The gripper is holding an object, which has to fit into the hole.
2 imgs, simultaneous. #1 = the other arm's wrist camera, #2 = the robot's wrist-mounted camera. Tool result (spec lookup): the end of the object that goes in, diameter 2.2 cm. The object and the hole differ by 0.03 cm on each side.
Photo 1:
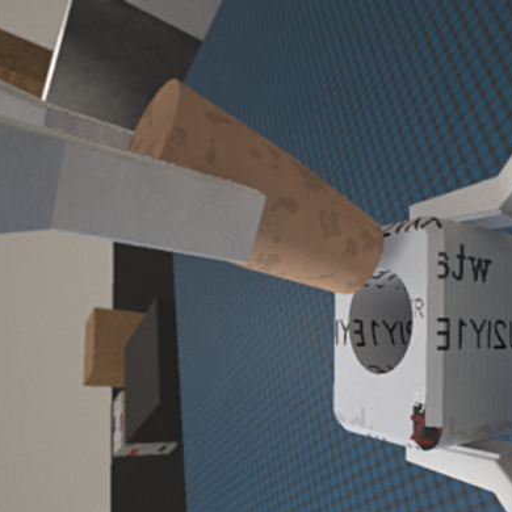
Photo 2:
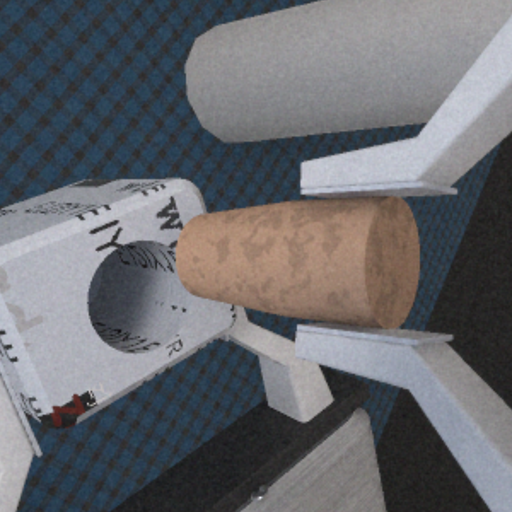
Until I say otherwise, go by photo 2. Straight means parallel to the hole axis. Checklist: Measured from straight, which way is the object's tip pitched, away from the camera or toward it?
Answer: The tip is pitched 15° toward the camera.
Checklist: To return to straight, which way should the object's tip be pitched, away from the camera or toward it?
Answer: The tip should be pitched 15° away from the camera.
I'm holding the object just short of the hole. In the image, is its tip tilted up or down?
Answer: Down
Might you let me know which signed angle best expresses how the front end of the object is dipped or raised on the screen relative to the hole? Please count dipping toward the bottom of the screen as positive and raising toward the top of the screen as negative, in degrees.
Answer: +6°
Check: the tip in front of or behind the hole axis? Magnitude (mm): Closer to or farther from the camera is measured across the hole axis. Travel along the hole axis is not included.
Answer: Behind, 10 mm
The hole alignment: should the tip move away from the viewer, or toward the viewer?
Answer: Toward
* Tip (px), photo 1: (355, 256)
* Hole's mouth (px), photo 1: (378, 321)
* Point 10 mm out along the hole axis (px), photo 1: (338, 320)
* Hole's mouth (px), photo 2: (143, 297)
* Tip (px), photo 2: (205, 255)
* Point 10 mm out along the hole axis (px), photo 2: (169, 303)
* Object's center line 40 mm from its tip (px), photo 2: (379, 262)
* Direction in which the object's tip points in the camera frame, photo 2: [-0.87, -0.03, 0.49]
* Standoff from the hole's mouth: 4 mm
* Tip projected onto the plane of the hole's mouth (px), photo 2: (195, 254)
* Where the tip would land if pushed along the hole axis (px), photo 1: (369, 258)
